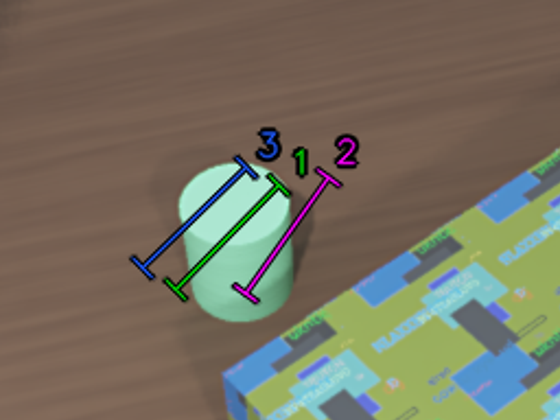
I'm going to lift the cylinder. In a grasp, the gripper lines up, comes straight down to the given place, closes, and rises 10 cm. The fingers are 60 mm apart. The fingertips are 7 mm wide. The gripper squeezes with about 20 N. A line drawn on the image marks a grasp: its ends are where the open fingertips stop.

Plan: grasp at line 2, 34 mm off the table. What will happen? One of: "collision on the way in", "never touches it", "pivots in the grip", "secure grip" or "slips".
slips
